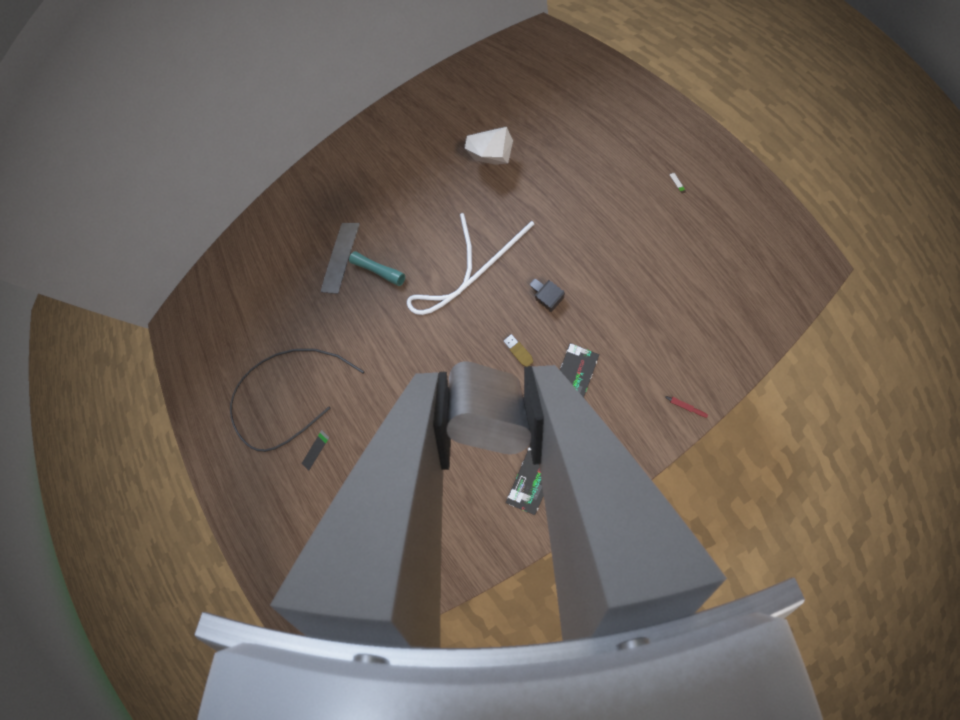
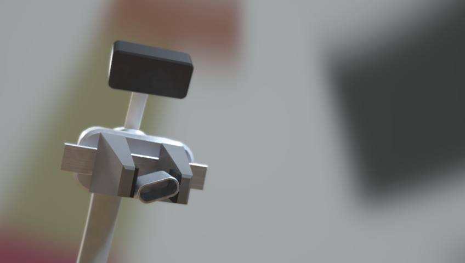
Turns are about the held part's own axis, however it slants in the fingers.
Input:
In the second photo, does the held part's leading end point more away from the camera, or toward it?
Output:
Toward

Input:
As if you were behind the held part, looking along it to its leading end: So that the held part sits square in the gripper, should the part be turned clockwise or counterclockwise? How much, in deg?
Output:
24° counterclockwise

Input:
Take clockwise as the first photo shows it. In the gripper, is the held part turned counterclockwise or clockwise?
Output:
Clockwise

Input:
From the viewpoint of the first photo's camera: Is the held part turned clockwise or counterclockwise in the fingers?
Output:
Clockwise

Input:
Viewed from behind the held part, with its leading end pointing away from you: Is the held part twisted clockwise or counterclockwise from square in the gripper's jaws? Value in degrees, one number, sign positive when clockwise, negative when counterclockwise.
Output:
24

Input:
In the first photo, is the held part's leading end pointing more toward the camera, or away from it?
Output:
Away
